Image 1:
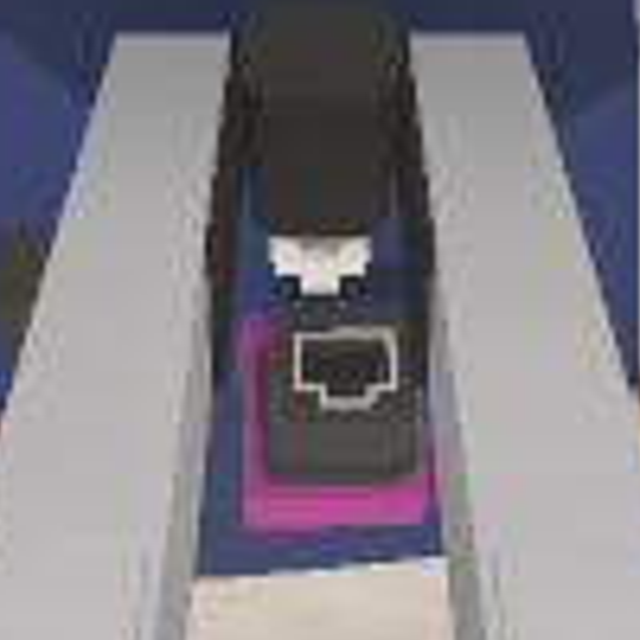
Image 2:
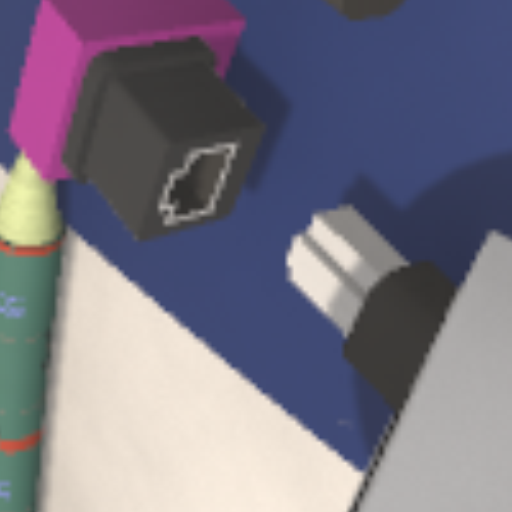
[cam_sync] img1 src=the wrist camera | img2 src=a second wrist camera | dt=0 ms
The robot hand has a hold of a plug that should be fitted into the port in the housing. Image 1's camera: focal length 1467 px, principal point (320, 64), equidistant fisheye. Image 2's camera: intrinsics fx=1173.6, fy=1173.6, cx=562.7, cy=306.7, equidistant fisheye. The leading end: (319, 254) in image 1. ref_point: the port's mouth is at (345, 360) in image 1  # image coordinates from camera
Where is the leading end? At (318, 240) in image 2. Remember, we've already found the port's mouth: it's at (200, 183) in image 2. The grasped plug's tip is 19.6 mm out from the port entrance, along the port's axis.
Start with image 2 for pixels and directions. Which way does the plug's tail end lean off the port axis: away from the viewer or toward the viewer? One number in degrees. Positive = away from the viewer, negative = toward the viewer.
-3
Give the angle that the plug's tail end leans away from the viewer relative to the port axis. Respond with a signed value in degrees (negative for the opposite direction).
-3
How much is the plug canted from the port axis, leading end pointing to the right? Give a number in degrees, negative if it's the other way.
-2
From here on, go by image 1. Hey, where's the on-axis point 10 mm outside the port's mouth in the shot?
(351, 328)
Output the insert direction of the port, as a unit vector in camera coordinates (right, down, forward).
[-0.07, 0.60, 0.80]
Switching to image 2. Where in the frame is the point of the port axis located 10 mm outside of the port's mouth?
(238, 227)
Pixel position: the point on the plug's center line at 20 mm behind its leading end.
(409, 332)
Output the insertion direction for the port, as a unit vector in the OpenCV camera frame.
[-0.68, -0.69, 0.27]
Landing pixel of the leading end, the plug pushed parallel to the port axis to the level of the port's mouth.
(240, 153)
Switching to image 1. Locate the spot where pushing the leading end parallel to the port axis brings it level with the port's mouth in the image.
(310, 323)
